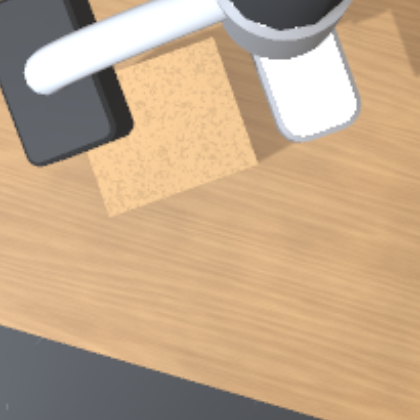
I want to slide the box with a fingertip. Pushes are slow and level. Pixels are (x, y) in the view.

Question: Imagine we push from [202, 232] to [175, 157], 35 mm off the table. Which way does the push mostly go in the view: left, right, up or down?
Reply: up

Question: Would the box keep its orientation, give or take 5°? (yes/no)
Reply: yes
